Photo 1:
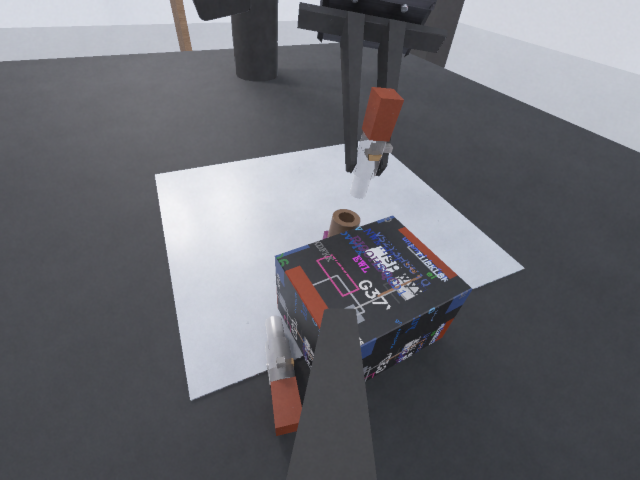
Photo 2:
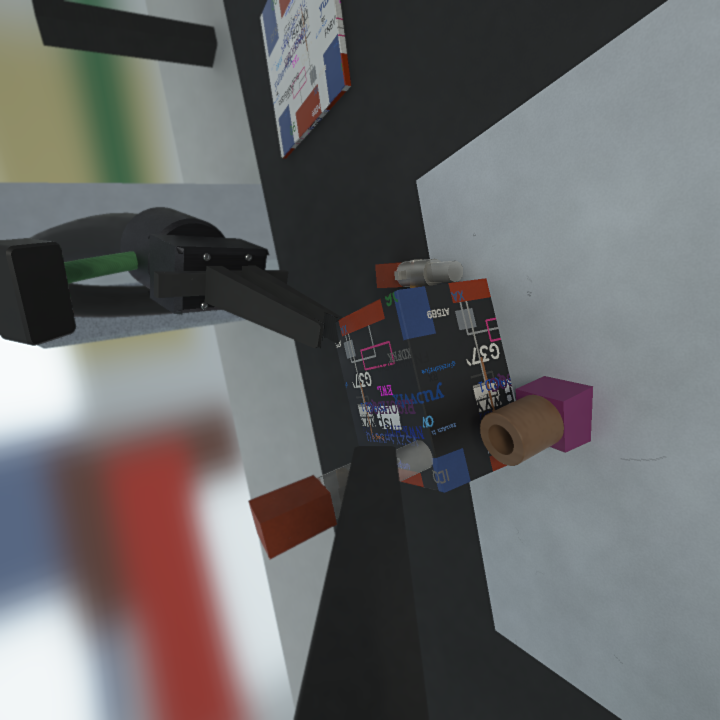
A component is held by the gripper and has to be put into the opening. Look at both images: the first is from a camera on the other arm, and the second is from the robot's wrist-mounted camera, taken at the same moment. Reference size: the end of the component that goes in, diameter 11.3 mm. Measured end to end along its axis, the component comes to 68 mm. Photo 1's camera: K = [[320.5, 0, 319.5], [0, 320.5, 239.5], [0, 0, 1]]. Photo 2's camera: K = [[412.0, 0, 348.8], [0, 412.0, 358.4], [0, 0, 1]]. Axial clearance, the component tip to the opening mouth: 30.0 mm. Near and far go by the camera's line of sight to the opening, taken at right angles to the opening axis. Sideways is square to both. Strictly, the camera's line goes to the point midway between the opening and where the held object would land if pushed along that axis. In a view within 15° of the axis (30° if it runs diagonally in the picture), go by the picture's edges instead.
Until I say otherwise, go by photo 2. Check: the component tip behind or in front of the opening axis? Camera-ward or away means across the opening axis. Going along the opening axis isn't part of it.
Behind
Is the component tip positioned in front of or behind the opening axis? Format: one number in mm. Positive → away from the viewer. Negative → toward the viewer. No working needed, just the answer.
7.8
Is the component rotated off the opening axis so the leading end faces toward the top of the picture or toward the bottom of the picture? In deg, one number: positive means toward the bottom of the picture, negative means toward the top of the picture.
1
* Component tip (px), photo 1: (357, 193)
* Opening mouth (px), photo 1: (346, 217)
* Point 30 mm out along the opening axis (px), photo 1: (355, 184)
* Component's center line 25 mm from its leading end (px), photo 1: (367, 162)
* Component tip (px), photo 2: (424, 453)
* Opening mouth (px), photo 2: (500, 439)
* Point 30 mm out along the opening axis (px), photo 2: (444, 468)
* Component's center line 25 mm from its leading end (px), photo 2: (370, 478)
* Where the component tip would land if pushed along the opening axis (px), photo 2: (479, 426)
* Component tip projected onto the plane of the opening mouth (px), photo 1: (348, 226)
